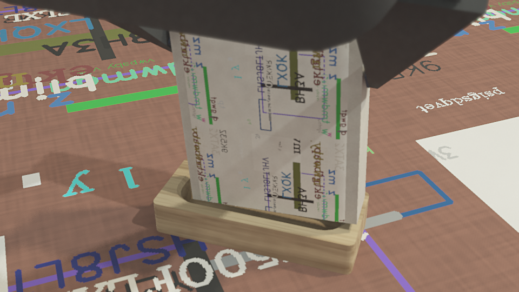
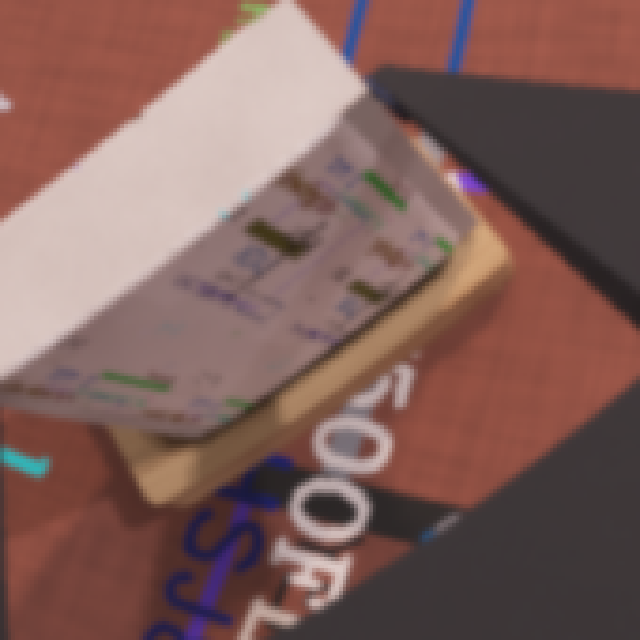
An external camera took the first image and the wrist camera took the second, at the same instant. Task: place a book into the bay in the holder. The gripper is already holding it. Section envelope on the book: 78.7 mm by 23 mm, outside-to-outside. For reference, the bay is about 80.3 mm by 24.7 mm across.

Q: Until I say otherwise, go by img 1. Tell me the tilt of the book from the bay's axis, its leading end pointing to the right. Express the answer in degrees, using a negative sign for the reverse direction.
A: 3
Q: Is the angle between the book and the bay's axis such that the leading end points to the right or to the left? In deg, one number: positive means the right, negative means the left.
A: 3
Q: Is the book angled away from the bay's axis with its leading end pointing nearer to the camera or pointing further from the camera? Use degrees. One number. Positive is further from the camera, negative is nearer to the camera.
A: 0
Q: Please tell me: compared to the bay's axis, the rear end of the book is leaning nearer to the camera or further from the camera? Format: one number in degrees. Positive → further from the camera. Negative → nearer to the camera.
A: 0
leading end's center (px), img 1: (277, 197)
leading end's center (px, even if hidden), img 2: (312, 302)
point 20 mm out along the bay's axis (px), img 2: (258, 306)
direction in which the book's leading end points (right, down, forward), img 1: [0.05, 0.85, 0.53]
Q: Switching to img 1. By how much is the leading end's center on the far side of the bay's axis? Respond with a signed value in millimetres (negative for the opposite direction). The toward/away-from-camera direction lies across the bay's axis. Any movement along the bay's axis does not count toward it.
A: -2.6
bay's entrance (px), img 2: (286, 322)
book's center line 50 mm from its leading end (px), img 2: (228, 261)
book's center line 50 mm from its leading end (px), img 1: (272, 103)
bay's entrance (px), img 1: (261, 197)
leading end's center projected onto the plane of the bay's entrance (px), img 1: (276, 201)
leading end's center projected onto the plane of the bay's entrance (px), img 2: (314, 304)
